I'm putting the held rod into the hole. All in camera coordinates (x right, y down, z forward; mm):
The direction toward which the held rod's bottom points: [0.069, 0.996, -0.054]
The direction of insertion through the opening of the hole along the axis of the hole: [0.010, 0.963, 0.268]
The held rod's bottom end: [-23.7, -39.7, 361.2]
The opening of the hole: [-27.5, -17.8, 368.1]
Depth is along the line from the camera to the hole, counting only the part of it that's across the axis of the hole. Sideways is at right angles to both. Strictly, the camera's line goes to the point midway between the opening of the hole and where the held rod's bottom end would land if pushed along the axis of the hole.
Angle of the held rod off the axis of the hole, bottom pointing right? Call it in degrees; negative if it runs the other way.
2
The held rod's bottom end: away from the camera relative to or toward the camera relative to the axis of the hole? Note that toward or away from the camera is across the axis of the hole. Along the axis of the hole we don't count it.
toward
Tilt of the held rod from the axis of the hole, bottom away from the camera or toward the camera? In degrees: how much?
toward, 19°
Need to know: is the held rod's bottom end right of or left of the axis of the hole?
right
